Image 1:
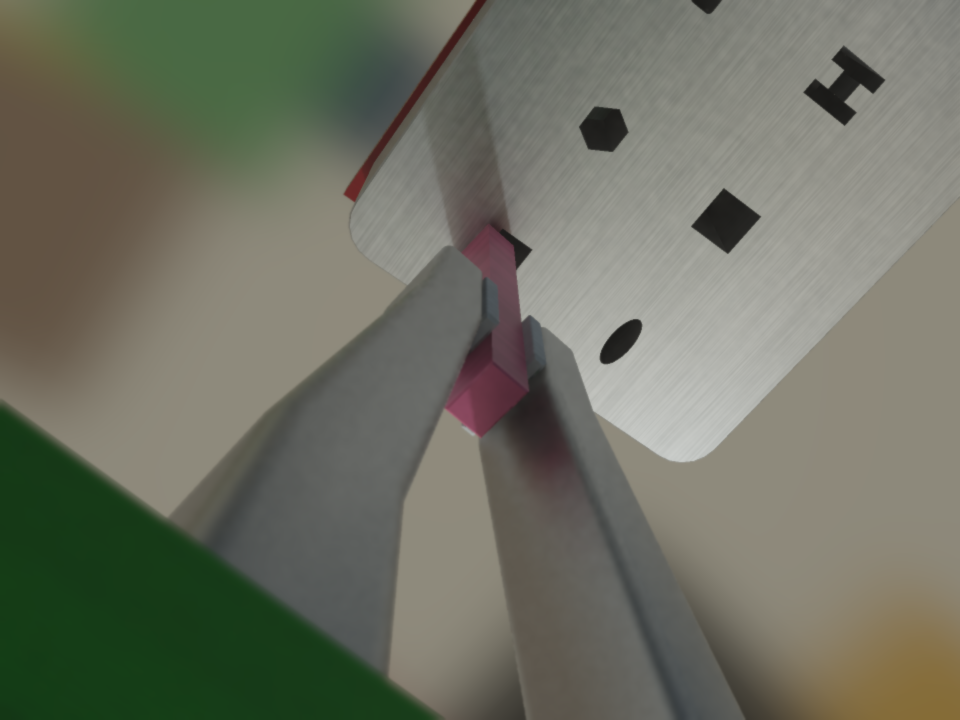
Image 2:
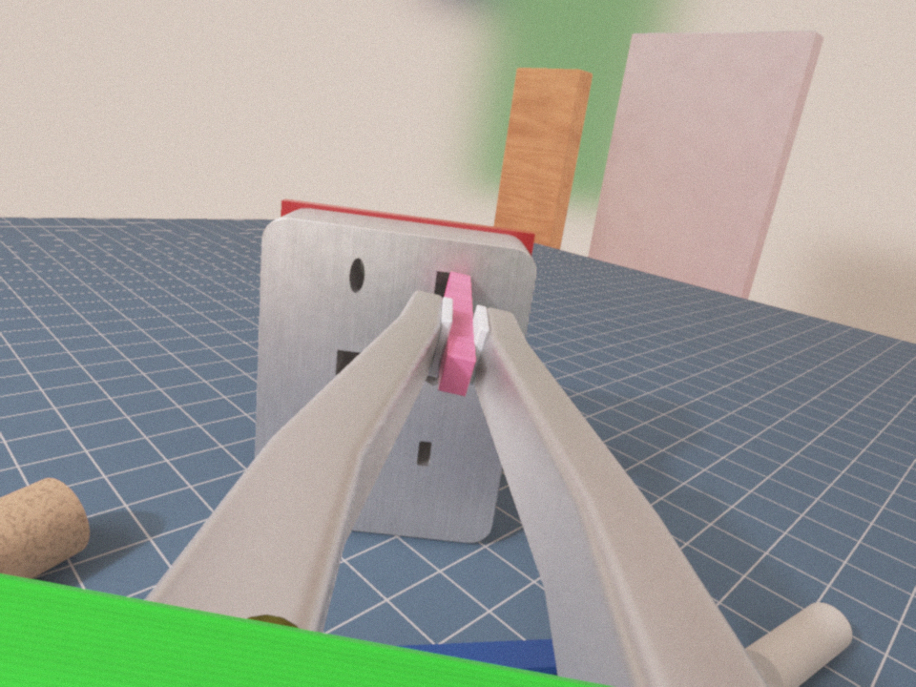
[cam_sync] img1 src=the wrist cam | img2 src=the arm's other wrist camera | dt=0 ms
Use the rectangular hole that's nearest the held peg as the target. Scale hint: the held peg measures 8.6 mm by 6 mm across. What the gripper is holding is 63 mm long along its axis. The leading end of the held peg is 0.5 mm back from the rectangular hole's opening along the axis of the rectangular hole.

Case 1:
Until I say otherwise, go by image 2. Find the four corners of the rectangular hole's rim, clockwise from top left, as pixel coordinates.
(436, 270), (458, 273), (454, 303), (433, 300)
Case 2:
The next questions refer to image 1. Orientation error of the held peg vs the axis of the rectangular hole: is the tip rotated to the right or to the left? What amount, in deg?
left, 2 degrees
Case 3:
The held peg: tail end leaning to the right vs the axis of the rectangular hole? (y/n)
yes
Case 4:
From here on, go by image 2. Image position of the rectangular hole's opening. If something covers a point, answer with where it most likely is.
(445, 287)
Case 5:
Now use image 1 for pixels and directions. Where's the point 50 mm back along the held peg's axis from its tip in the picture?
(486, 360)
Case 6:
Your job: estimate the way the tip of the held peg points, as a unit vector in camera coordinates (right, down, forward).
[0.00, -0.38, 0.92]
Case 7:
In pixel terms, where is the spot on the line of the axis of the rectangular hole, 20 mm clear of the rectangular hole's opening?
(499, 302)
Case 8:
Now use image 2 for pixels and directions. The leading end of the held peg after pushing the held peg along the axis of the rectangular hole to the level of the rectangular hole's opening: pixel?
(457, 286)
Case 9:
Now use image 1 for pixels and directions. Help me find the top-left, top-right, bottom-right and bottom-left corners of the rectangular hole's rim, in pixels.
(502, 228), (532, 249), (501, 288), (471, 268)
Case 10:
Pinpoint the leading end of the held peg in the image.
(484, 251)
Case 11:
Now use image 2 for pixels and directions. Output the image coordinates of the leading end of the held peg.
(457, 286)
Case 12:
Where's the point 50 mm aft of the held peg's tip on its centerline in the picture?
(456, 351)
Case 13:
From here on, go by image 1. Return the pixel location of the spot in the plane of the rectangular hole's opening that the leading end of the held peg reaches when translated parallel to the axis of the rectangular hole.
(484, 250)
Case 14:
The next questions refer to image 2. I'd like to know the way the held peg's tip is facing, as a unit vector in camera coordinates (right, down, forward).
[0.00, -0.38, 0.92]
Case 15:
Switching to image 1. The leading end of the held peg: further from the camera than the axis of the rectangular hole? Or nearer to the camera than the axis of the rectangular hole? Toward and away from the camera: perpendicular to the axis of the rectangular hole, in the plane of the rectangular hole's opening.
nearer
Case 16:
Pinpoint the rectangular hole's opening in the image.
(502, 258)
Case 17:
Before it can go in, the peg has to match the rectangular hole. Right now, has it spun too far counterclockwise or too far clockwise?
clockwise
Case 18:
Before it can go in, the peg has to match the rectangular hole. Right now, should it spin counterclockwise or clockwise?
counterclockwise
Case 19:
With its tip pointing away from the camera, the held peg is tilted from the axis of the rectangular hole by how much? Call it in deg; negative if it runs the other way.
3
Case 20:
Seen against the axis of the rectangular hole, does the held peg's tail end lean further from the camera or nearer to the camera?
nearer
